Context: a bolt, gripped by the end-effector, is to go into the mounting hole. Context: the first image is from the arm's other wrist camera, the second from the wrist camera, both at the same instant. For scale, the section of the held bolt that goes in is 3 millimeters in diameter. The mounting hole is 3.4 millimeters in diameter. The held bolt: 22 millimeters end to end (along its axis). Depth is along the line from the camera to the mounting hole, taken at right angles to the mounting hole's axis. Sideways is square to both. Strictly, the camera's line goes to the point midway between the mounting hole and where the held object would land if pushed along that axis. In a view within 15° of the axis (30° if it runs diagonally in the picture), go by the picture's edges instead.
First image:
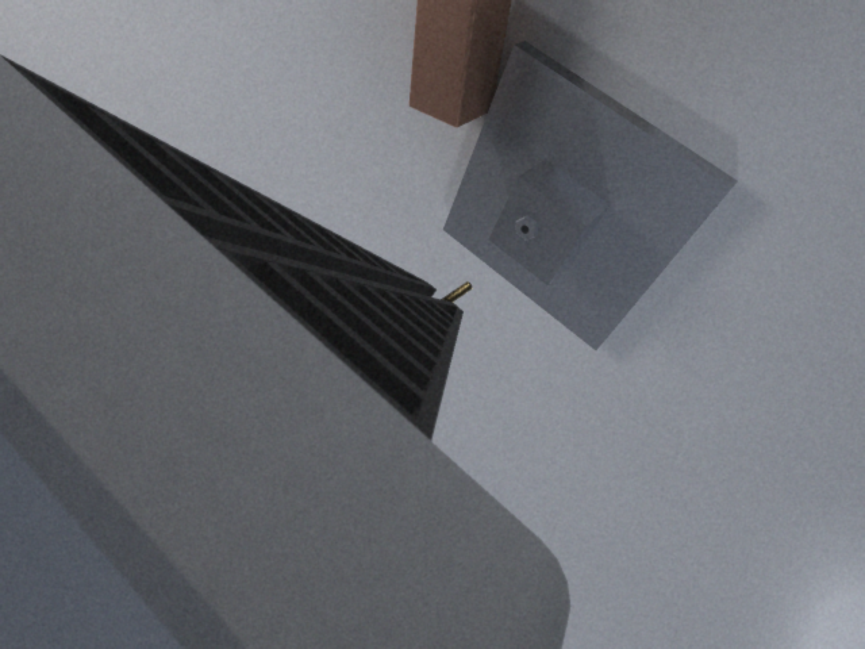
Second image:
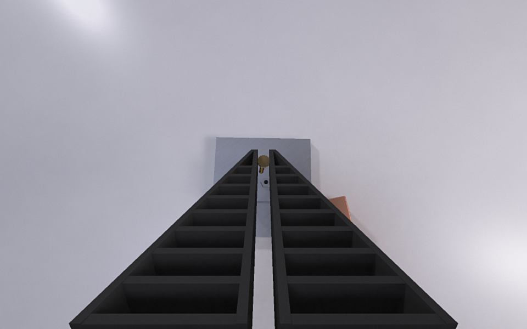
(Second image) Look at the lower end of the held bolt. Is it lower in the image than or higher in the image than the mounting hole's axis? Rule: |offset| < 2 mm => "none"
none
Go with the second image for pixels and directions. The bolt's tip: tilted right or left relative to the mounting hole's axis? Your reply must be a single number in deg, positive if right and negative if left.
-4.4
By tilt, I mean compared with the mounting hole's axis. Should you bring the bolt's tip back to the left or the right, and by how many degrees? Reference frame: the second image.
The right, 4.4°
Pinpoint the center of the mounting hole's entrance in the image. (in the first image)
x=524, y=229
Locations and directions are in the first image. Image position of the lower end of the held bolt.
x=469, y=285
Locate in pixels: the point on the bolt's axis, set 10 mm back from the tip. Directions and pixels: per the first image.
x=447, y=300
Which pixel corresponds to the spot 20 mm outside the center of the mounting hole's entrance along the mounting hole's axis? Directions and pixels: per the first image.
x=493, y=253
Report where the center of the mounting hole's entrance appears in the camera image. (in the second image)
x=266, y=182
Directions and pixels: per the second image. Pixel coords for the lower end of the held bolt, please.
x=261, y=171
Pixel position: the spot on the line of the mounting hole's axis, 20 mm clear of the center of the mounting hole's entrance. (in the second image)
x=266, y=177
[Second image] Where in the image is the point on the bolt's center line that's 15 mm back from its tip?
x=262, y=164
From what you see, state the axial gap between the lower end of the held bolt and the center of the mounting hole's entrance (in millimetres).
38
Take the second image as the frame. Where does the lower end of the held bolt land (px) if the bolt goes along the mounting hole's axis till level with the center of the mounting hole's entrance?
x=261, y=181
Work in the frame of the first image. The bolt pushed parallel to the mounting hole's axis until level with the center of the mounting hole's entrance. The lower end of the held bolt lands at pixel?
x=532, y=235
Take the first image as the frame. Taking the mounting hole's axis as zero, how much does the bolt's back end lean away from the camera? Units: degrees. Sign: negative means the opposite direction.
+5.1
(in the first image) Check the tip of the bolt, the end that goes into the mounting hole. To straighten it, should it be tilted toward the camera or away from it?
Away from it
